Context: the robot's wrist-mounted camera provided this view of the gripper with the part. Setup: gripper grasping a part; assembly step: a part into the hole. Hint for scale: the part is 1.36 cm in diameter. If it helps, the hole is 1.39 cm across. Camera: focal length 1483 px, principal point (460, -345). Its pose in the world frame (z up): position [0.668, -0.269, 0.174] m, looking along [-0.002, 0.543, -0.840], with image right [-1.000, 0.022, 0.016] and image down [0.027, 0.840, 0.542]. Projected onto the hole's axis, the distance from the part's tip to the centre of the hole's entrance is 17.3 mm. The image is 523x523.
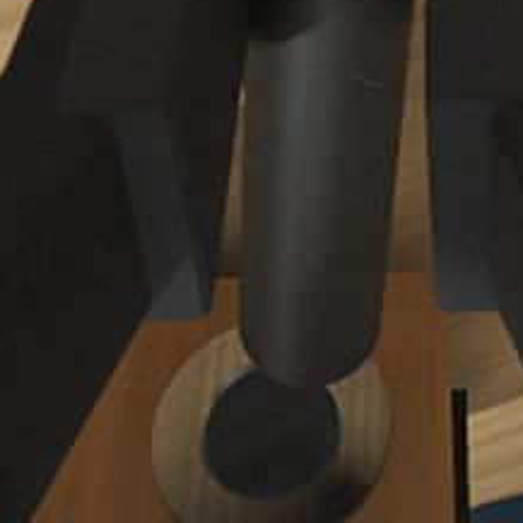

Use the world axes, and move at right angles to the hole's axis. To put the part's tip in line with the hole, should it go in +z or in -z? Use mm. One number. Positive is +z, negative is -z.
0.4
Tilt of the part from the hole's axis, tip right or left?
Left
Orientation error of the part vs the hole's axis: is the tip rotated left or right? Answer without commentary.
Left
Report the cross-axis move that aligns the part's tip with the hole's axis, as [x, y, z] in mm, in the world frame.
[5.2, 0.0, 0.4]
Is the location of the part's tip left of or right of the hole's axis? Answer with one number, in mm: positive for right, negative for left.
5.2
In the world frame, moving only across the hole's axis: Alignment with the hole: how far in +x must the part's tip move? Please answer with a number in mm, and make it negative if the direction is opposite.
5.2
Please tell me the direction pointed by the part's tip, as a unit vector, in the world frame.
[0.11, 0.99, 0.01]
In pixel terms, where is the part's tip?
(310, 319)
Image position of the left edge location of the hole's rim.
(203, 442)
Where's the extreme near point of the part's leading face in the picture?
(320, 386)
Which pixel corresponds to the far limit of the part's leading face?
(300, 257)
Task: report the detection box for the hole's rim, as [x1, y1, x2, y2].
[202, 362, 339, 495]
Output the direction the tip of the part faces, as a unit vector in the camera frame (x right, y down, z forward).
[-0.09, 0.84, 0.53]
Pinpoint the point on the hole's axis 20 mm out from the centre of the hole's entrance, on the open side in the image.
(252, 308)
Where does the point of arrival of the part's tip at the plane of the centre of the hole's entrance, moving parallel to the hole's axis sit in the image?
(323, 420)
